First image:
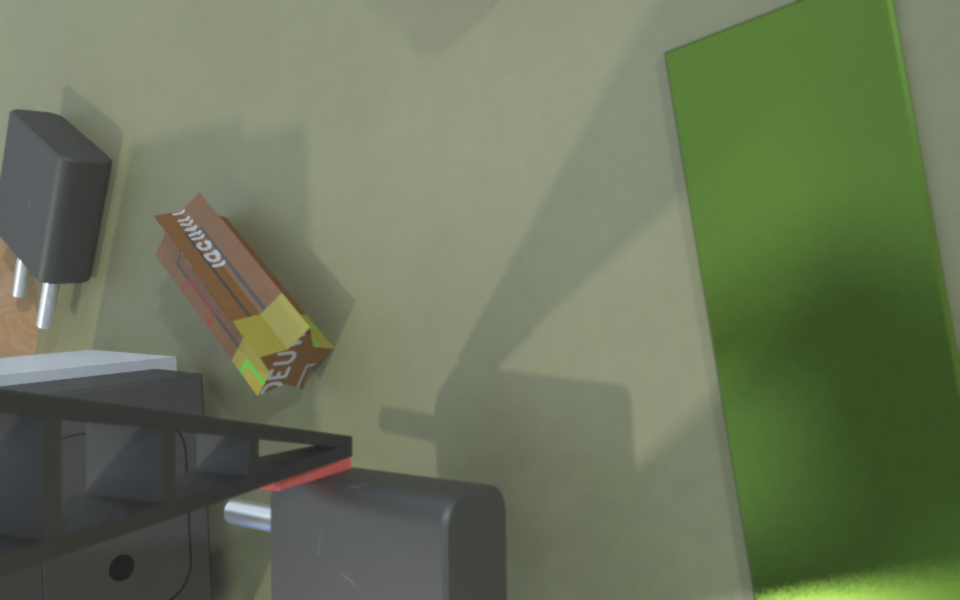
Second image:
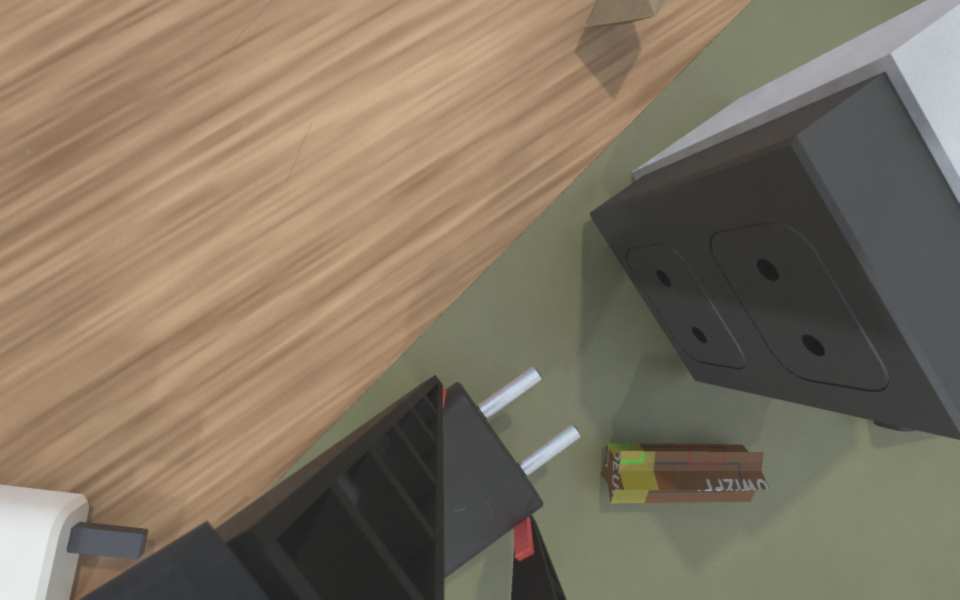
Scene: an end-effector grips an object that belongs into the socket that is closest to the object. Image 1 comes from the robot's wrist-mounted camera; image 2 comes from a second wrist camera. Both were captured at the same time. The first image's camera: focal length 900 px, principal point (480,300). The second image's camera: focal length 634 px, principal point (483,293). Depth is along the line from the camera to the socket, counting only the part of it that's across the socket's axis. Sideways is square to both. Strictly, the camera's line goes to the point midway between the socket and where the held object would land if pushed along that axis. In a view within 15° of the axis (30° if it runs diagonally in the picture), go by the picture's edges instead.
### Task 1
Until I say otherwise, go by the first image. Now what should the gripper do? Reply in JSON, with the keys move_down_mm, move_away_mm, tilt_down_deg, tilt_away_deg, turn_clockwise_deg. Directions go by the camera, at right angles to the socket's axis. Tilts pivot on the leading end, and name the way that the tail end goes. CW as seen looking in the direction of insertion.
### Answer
{"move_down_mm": -0.3, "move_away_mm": 0.5, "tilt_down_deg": 4, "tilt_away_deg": -5, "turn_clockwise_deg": -3}
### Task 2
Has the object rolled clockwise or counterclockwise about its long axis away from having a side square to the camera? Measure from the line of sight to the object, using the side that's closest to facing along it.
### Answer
Counterclockwise
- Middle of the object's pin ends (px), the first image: (232,564)
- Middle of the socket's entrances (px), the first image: (119,523)
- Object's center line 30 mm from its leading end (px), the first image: (355,594)
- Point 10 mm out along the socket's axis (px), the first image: (142,531)
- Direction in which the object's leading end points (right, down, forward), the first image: [-0.80, 0.02, 0.59]
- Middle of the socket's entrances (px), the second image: (681,306)
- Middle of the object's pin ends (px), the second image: (558,400)
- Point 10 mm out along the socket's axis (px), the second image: (654,327)
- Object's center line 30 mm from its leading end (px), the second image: (464,468)
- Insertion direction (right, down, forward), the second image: [0.81, -0.56, 0.18]
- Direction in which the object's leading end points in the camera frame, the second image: [0.82, -0.57, 0.08]
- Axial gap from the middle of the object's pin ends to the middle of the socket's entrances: 43.6 mm
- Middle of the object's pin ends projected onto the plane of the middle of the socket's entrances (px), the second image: (682,306)
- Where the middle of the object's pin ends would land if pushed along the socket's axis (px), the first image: (117,523)
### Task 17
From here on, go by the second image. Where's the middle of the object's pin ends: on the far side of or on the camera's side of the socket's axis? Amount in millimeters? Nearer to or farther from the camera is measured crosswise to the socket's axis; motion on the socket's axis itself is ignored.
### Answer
Camera's side, 0.5 mm
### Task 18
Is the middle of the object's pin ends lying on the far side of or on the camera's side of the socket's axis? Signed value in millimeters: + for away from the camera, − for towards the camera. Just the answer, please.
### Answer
-0.5
